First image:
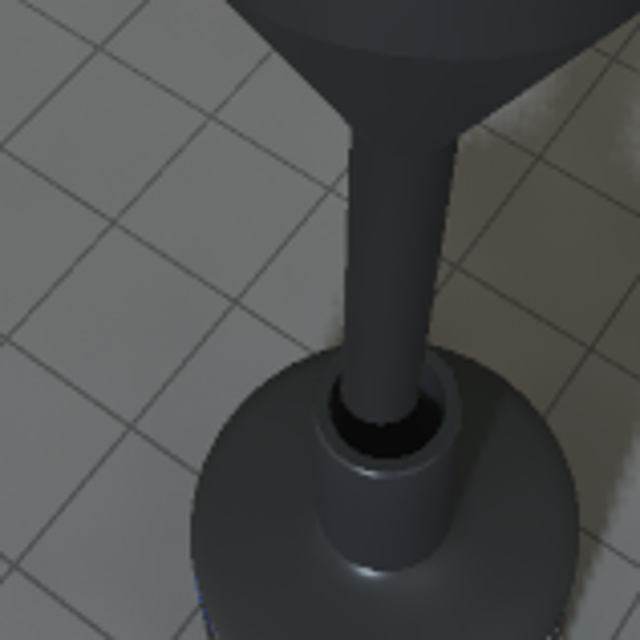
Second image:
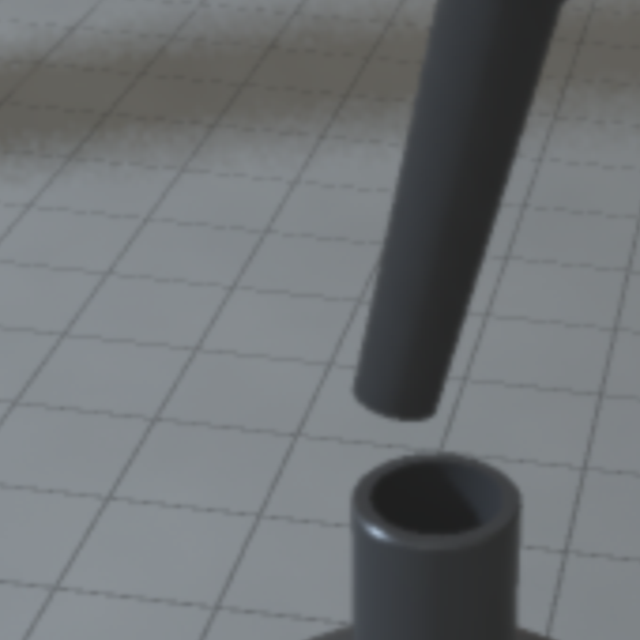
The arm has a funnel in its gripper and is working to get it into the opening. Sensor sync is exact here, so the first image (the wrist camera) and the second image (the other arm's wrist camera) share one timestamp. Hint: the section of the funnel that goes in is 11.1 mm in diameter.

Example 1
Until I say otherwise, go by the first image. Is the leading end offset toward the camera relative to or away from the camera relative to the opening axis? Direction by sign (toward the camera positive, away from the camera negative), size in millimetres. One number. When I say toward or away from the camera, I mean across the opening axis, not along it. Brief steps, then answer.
The first image: leading end at [379, 391], opening at [387, 403]
The second image: leading end at [395, 398], opening at [436, 497]
Let g be the gap along the axis, d the offset away from the first image's camera, and s the offset to the right in the first image
s ≈ -0.9 mm
In the first image it looks 1.3 mm out along the axis: 0.42 g + 0.91 d = 1.3
In the second image it looks 10.0 mm out along the axis: 0.83 g + 0.23 d - 0.51 s = 10.0
Solving: g = 12.7 mm, d = -4.4 mm
=> 4.4
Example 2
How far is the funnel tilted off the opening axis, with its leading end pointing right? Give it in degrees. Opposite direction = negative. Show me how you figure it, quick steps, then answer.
Leading end at [379, 391]
50 mm back along its center line: [410, 67]
If it were straight, that would be at [381, 156]
The difference has a component of 29.0 px right
At about 10.47 px/mm, that's 29.0 / 10.47 = 2.8 mm
Its top leans asin(2.8 / 50) = 3° that way, so its leading end points left
=> -3
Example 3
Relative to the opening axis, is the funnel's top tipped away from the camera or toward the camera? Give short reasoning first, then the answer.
Leading end at [379, 391]
50 mm back along its center line: [410, 67]
If it were straight, that would be at [381, 156]
The difference has a component of 97.0 px away from the camera
At about 8.72 px/mm, that's 97.0 / 8.72 = 11.1 mm
Its top leans asin(11.1 / 50) = 13° that way, so its leading end points toward the camera
=> away
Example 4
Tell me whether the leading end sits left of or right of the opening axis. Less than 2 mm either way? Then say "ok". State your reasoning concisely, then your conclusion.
Leading end at [379, 391], opening at [387, 403]
Gap along the axis ≈ 12.7 mm
Pushed straight in, it lands at [379, 437]
Its miss has a component of 7.5 px left
Scale that way ≈ 8.29 px/mm
Offset = 7.5 / 8.29 = 0.9 mm
=> ok
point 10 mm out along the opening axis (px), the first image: [388, 366]
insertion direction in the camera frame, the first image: [-0.03, 0.66, 0.75]
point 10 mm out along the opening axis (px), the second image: [437, 416]
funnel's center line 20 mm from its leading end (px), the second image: [441, 220]
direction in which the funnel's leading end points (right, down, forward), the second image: [-0.28, 0.80, 0.53]
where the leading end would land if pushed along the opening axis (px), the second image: [395, 501]
